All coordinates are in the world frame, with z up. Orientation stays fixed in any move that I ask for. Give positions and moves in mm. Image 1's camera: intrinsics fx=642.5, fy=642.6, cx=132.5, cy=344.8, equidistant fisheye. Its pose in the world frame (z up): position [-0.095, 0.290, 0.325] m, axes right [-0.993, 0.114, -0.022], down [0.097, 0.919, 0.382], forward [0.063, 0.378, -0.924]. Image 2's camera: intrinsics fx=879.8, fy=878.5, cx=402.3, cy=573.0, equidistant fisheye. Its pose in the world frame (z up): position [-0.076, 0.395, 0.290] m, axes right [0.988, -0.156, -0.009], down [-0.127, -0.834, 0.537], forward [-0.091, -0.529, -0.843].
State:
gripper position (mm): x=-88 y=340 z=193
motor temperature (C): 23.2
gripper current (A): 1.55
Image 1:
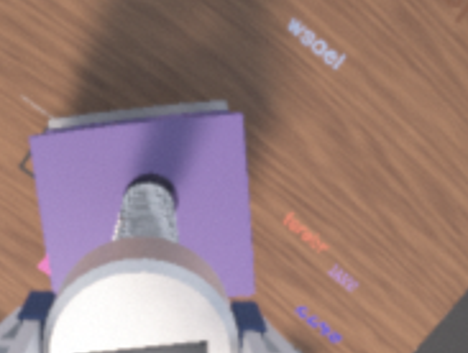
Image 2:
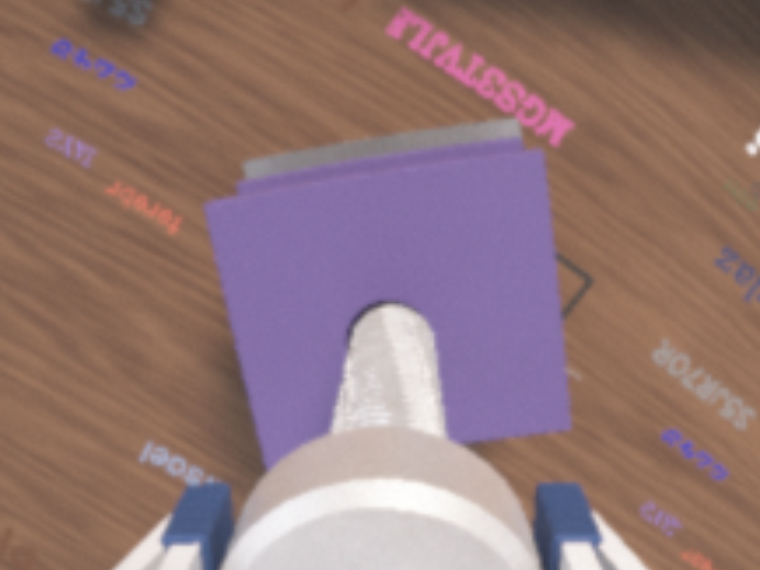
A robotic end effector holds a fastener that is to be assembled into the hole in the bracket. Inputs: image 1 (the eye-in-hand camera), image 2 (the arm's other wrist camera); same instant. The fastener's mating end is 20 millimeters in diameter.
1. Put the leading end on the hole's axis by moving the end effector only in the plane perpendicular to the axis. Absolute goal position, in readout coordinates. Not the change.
x=-89 y=338 z=193
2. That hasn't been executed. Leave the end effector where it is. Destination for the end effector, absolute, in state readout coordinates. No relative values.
x=-88 y=340 z=193
